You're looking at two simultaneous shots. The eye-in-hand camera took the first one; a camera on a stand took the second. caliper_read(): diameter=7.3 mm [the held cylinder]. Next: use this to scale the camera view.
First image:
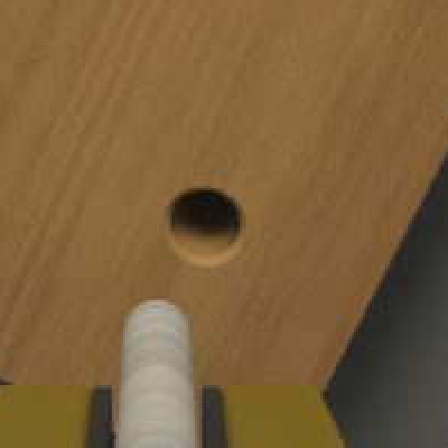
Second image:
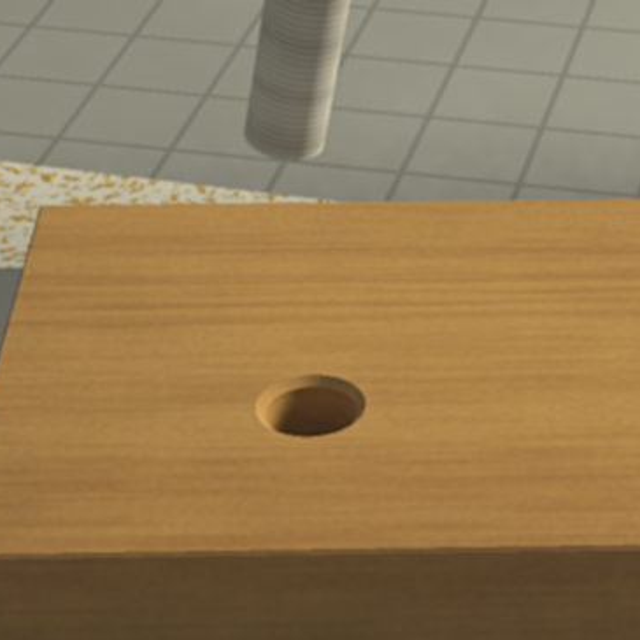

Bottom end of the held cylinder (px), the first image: (156, 334)
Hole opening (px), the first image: (204, 226)
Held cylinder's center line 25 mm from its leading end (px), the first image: (156, 425)
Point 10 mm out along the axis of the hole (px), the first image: (197, 262)
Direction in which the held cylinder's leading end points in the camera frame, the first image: [0.00, 0.00, 1.00]
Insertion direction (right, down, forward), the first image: [0.12, -0.17, 0.98]
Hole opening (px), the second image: (310, 405)
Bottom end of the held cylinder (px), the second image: (283, 138)
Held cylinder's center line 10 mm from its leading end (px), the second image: (300, 41)
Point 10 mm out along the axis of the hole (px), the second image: (304, 318)
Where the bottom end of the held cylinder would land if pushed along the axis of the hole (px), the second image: (301, 390)
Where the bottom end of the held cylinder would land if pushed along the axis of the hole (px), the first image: (182, 224)
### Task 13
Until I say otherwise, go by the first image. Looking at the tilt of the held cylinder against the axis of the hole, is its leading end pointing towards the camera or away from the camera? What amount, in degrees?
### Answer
Away, 11 degrees
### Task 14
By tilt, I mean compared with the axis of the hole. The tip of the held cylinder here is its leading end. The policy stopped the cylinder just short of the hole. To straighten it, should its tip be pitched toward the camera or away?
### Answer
Its tip should be pitched toward the camera.
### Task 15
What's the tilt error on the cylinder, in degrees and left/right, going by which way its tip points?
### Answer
5° left
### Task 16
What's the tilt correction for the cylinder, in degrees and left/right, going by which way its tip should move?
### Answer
5° right
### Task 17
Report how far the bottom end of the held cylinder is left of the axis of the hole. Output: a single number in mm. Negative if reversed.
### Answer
2.7
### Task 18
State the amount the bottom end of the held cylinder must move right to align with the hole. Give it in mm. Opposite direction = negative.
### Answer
2.7
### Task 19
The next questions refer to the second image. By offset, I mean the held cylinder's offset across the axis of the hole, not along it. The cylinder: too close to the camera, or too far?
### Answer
Too far
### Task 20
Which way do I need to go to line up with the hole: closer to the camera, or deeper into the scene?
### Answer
Closer to the camera.
